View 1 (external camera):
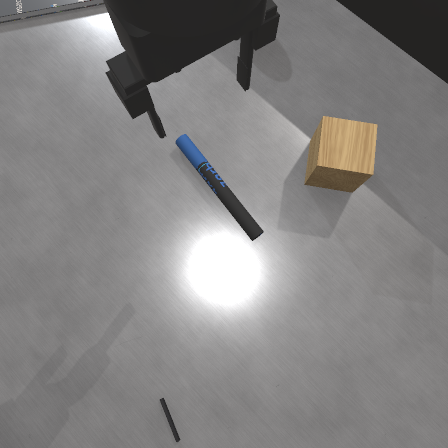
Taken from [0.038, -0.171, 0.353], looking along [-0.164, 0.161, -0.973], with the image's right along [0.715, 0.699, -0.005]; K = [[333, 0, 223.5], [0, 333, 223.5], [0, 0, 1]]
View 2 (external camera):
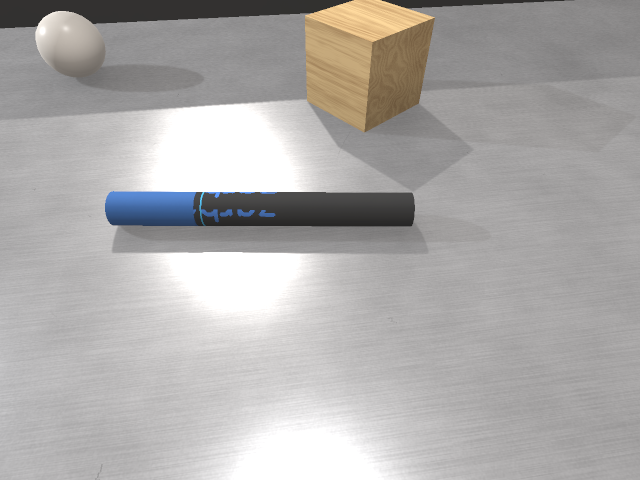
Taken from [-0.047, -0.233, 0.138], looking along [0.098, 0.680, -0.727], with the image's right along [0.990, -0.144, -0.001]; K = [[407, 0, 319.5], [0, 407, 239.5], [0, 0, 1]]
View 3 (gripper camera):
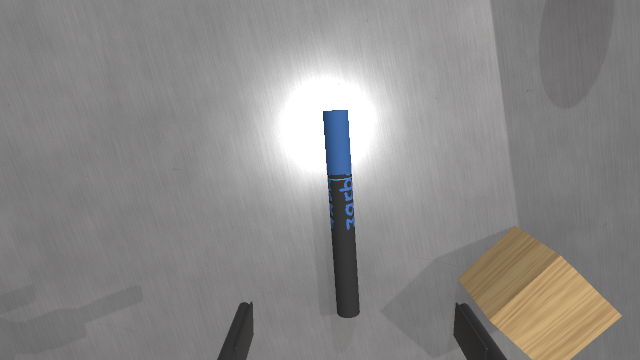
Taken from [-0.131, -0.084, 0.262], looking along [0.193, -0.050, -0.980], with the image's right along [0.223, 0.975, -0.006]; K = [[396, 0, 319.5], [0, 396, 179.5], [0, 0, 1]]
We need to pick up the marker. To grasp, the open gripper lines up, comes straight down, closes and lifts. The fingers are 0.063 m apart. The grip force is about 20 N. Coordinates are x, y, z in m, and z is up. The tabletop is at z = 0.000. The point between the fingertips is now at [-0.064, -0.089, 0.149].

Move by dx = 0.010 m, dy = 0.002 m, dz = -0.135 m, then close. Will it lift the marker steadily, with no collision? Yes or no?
No

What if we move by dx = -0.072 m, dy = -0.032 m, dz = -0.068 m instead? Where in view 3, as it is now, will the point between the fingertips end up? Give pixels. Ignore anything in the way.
[239, 108]

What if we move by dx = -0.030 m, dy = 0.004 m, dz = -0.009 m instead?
[343, 219]

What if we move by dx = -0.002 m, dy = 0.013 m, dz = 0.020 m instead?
[405, 344]
